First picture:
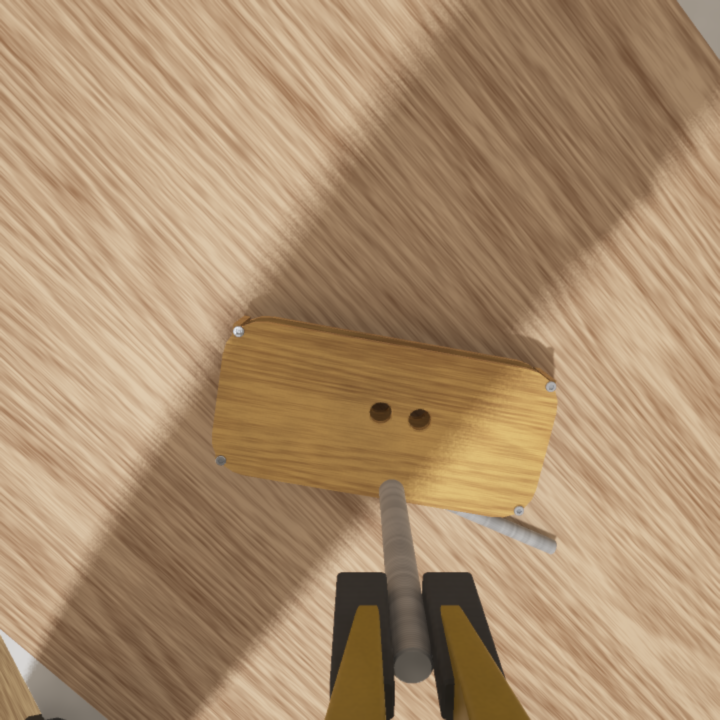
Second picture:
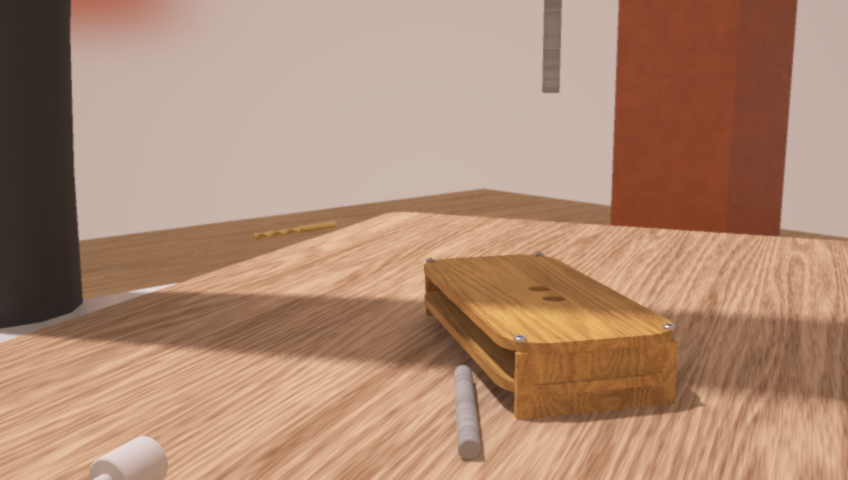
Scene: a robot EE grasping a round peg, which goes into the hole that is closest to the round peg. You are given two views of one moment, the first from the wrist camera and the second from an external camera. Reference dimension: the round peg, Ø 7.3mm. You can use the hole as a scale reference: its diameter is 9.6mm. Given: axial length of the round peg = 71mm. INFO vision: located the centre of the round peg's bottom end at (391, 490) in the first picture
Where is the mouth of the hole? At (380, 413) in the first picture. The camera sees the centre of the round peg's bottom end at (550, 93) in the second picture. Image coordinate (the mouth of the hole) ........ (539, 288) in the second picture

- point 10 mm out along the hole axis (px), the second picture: (539, 266)
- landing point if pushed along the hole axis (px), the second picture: (546, 287)
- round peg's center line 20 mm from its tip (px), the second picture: (551, 44)
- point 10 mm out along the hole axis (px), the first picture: (381, 420)

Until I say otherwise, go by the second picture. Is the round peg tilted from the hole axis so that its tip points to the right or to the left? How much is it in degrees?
0.0°

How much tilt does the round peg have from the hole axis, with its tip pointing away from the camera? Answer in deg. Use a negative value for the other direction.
0.0
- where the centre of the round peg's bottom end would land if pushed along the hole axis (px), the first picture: (381, 405)
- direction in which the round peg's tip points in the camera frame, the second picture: [0.00, 0.98, 0.19]
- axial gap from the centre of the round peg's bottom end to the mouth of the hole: 84.4 mm
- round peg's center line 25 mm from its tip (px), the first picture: (396, 533)

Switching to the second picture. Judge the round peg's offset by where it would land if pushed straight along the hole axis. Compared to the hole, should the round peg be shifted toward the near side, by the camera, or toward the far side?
Toward the near side, 1.6 mm.

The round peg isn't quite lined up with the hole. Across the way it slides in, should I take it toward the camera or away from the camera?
toward
